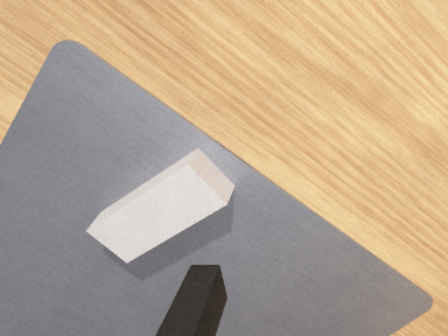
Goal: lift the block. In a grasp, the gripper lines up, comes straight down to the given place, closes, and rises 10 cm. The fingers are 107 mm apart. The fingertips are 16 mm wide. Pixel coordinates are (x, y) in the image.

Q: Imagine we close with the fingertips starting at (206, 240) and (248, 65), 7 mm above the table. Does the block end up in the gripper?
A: No
